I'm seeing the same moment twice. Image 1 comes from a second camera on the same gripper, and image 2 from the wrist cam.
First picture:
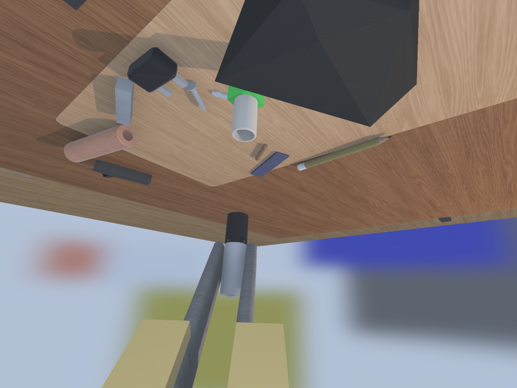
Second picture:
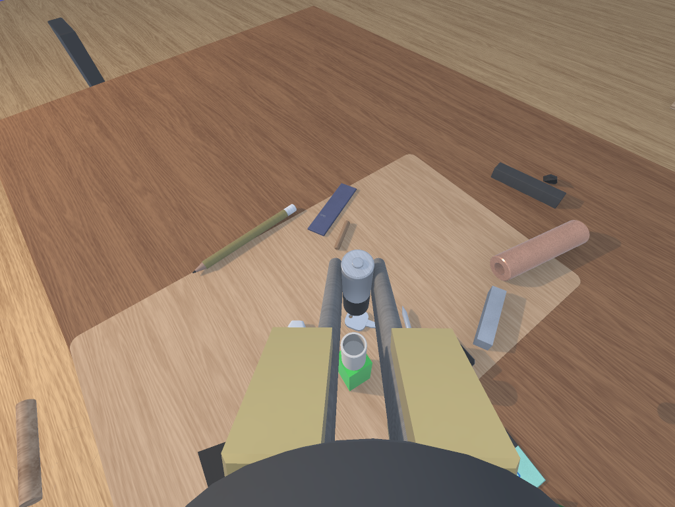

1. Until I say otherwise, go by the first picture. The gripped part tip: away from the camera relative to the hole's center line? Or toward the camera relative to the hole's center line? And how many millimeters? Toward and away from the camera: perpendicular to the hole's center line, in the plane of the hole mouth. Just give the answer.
away, 1.1 mm

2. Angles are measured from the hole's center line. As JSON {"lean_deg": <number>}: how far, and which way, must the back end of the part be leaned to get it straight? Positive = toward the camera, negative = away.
{"lean_deg": -6.4}

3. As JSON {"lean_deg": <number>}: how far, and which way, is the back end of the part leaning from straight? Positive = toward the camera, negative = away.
{"lean_deg": 6.4}
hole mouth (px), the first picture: (244, 135)
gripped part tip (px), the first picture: (238, 215)
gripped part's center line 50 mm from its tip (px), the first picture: (232, 295)
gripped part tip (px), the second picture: (356, 303)
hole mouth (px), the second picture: (353, 344)
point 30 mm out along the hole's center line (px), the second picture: (354, 327)
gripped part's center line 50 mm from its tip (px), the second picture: (357, 263)
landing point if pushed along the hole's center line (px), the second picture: (355, 343)
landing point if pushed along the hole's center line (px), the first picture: (242, 136)

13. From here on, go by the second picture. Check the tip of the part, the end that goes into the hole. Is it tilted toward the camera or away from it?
Away from it

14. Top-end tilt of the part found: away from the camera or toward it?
The top end is tilted 6.4° toward the camera.
